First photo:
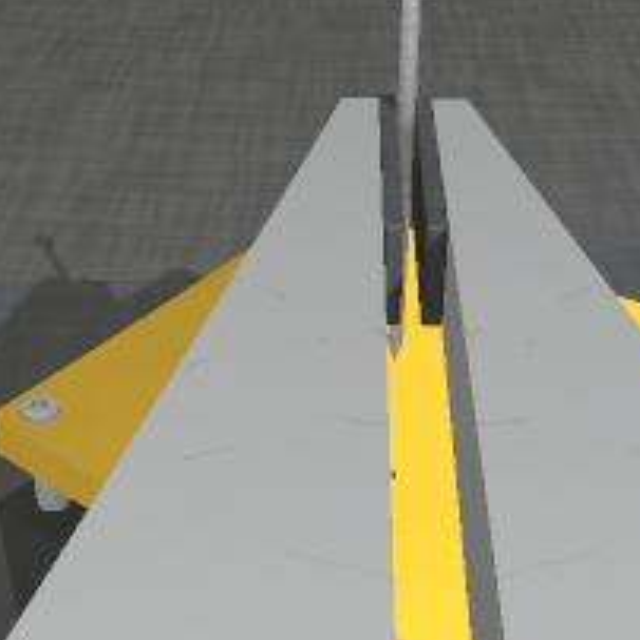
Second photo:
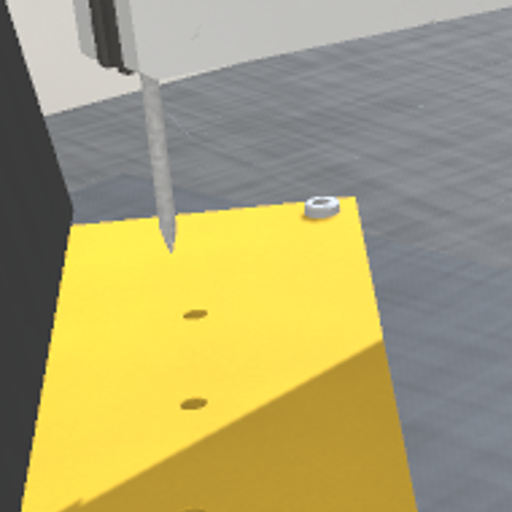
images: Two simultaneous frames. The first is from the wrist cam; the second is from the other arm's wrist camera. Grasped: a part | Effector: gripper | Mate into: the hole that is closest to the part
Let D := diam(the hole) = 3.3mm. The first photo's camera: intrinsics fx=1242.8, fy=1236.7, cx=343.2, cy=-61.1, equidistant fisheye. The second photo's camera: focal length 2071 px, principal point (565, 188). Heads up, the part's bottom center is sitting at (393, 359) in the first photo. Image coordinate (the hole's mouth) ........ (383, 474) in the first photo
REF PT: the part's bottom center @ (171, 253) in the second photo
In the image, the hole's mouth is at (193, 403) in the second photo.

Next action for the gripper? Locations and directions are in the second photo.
It's lined up and straight, so slide it straight in.
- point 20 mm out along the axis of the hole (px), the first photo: (389, 362)
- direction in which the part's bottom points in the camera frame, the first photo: [-0.02, 0.96, 0.29]
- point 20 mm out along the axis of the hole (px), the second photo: (175, 257)
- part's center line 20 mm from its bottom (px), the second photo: (151, 98)
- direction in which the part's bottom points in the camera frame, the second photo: [0.05, 0.94, 0.34]
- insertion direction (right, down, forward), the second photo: [0.05, 0.94, 0.34]
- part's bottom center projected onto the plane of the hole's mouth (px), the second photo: (190, 402)
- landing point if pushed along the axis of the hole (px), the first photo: (388, 473)
